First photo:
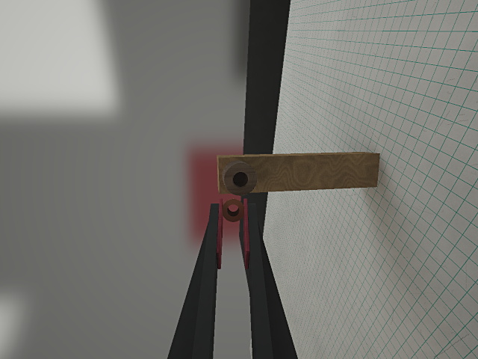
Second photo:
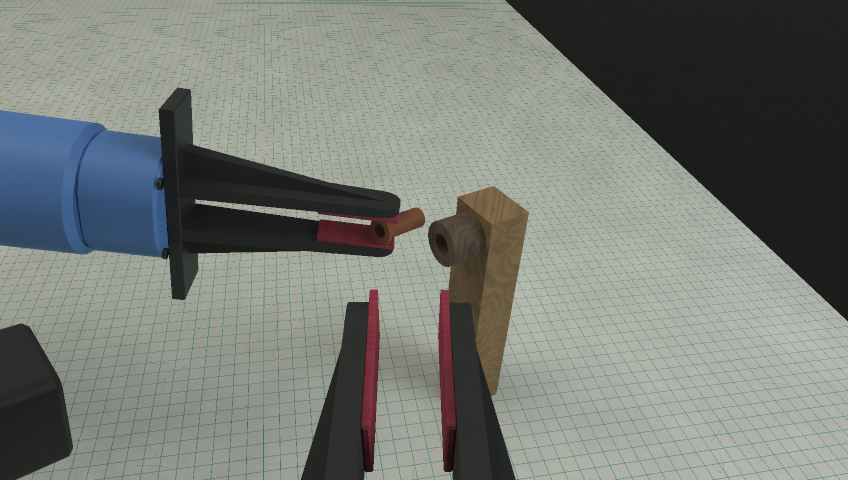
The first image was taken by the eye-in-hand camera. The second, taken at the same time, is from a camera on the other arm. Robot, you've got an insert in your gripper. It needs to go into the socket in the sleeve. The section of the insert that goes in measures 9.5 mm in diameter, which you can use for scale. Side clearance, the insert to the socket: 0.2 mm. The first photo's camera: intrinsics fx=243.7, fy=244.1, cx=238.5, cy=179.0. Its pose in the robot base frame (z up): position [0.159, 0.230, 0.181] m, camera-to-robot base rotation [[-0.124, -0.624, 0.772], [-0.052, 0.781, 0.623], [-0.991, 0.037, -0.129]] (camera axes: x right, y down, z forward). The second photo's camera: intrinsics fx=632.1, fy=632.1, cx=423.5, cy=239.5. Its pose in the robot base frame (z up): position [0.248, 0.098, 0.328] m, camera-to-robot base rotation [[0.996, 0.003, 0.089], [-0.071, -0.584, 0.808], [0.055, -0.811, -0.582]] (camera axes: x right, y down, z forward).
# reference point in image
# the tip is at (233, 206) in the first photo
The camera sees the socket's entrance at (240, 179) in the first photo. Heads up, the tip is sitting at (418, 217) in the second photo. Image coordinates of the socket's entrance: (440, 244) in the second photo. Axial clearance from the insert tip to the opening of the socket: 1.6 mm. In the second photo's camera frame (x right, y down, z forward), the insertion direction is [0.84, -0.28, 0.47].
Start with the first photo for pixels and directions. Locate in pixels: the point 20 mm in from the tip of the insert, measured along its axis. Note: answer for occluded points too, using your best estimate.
(233, 209)
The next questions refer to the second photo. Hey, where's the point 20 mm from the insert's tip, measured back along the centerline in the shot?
(386, 228)
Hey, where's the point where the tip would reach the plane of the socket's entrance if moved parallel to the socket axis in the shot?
(420, 216)
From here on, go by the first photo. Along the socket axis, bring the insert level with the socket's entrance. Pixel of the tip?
(232, 205)
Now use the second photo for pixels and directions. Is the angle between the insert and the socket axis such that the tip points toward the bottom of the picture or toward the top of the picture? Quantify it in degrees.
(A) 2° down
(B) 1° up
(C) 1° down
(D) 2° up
D
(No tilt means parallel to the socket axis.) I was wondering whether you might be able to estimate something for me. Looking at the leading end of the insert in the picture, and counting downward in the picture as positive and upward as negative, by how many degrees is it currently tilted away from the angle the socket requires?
-2°
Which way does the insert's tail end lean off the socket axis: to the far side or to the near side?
near side
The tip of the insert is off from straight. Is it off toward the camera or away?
away
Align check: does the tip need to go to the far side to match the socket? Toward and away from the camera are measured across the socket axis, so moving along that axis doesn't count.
no
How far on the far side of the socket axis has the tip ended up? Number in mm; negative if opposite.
9.7
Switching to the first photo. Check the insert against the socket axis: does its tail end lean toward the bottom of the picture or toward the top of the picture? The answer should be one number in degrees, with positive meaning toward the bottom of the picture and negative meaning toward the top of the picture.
-11
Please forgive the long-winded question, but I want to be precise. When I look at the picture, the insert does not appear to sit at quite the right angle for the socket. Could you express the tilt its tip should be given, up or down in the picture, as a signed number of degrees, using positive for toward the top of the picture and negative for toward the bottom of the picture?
+11°
